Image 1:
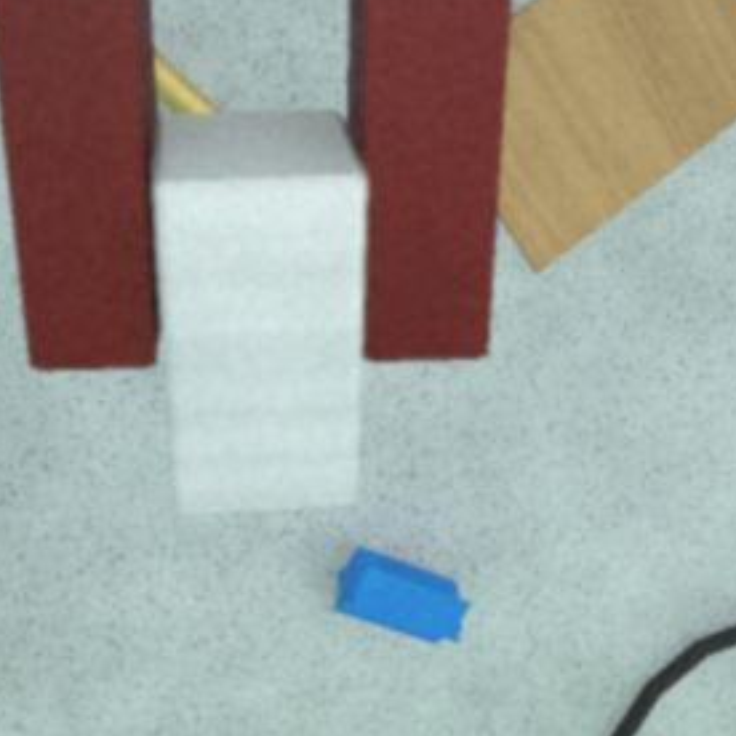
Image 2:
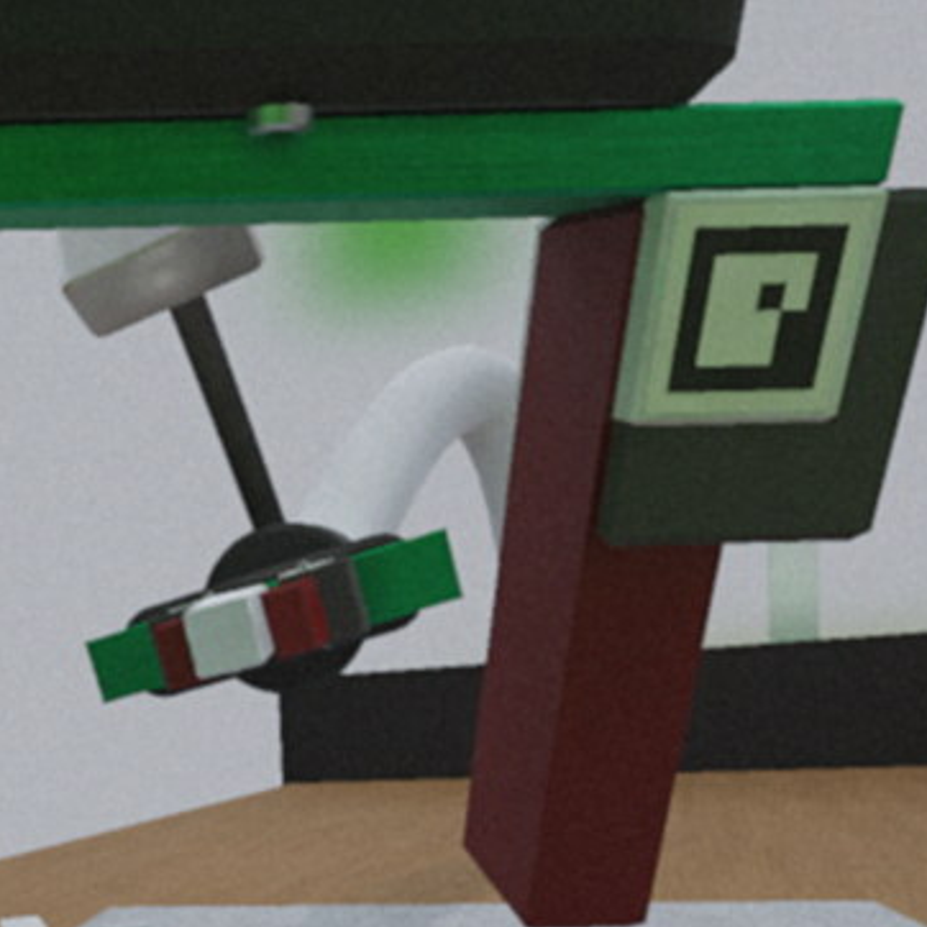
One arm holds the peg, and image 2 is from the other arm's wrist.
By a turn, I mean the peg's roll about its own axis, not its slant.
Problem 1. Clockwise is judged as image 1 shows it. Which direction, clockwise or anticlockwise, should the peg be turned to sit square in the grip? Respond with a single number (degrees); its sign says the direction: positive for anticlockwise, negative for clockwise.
-3.0

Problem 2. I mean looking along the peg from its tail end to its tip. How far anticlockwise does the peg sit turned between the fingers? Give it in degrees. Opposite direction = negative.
3.0

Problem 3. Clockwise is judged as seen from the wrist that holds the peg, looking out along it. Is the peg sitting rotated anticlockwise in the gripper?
Yes

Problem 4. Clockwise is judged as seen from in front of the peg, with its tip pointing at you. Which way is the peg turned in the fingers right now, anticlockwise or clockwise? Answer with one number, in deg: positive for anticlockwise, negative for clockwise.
-3.0
